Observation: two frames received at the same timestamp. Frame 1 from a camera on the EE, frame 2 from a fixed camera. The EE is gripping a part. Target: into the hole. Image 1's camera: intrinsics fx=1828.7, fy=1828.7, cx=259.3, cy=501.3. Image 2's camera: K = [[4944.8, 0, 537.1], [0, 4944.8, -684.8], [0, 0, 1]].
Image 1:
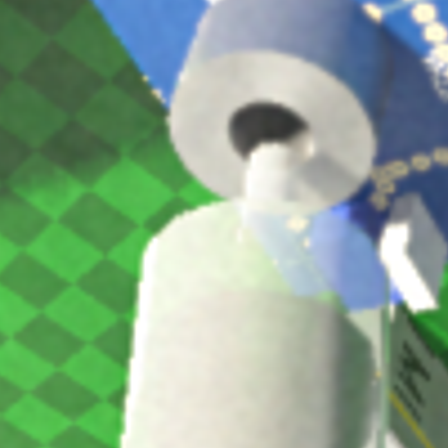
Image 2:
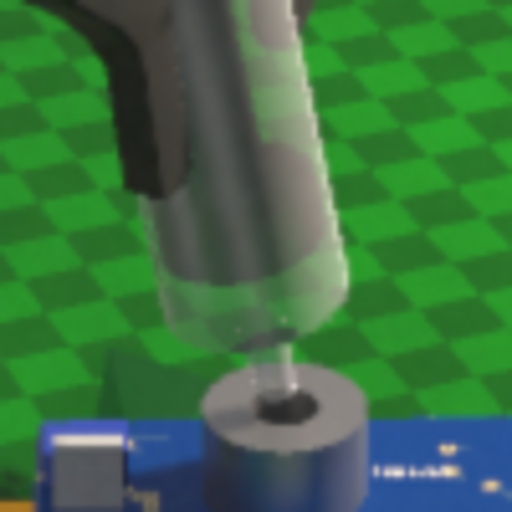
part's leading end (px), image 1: (276, 160)
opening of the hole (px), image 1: (270, 136)
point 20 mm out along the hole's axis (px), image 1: (217, 304)
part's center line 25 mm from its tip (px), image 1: (257, 411)
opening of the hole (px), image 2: (284, 406)
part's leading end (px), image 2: (277, 390)
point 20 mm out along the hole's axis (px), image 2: (286, 242)
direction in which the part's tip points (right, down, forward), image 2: [0.16, 0.90, 0.40]
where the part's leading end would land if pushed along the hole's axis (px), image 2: (276, 409)
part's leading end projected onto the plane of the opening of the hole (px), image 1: (281, 142)

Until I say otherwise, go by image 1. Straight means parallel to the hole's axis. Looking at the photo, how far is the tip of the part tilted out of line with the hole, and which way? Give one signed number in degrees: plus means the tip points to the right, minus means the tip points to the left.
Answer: -10°

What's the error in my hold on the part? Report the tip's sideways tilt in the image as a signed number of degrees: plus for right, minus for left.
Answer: -10°

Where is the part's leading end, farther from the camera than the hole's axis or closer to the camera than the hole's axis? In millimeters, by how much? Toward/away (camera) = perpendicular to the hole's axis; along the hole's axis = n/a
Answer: farther, 0.2 mm

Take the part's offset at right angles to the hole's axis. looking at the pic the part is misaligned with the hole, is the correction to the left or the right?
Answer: to the left

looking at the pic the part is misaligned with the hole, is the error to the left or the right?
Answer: to the right

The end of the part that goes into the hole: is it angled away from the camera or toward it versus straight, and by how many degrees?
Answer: Toward the camera, 6°
